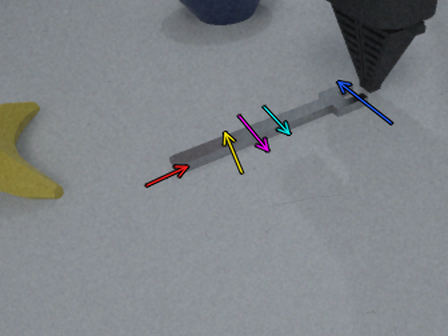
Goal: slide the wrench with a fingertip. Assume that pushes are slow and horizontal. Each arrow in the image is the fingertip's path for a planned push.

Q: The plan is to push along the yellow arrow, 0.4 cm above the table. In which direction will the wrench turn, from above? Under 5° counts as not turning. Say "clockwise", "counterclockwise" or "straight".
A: clockwise
